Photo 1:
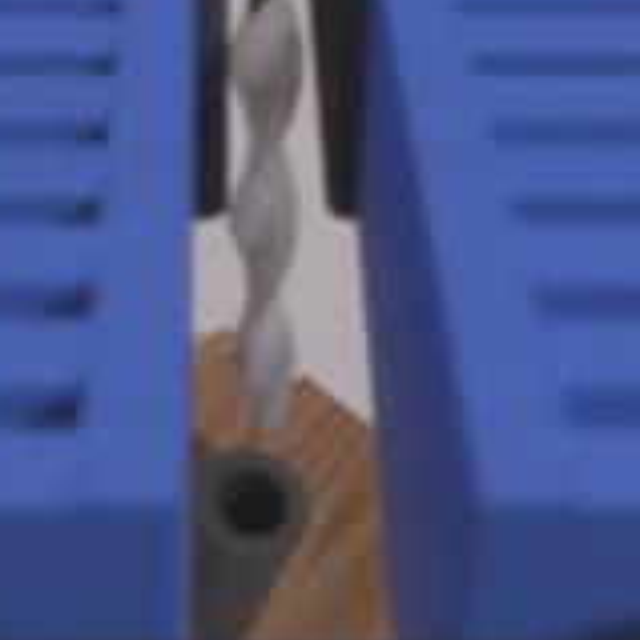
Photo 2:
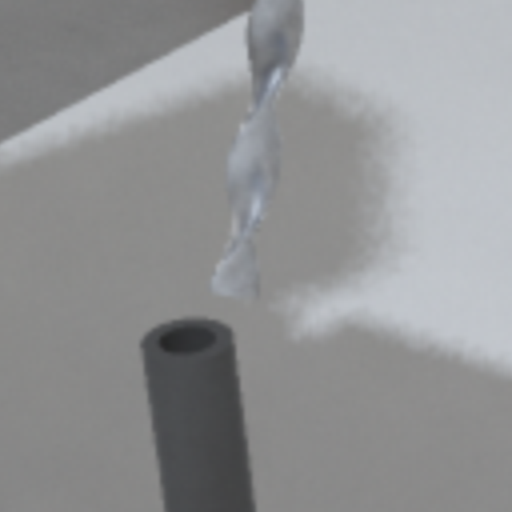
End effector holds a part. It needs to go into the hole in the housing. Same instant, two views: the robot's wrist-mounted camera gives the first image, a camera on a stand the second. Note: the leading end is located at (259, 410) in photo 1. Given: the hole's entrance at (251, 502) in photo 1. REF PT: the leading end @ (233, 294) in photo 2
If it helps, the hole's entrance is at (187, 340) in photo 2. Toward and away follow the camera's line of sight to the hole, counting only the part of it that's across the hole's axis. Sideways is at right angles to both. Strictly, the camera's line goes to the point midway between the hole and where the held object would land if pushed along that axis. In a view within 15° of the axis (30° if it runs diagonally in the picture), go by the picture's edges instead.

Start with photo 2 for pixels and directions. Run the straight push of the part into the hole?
Not yet. Swing the part's top 16 degrees left and 11 degrees toward the camera, pivoting on its leading end. Shift the part 4.5 mm left. Then guide it straight in.
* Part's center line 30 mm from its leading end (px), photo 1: (265, 42)
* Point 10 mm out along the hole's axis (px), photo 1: (292, 423)
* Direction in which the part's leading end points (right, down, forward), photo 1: [0.00, 0.88, 0.48]
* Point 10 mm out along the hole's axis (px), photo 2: (173, 236)
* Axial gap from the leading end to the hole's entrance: 4.1 mm
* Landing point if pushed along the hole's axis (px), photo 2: (238, 336)
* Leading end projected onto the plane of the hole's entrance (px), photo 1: (243, 442)
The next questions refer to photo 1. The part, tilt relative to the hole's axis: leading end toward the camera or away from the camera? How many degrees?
Toward, 7 degrees
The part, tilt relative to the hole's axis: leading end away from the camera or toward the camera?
Toward
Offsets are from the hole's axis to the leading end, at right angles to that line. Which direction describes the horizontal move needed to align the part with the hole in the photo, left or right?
Right
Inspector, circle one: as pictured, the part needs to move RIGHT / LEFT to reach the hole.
Right
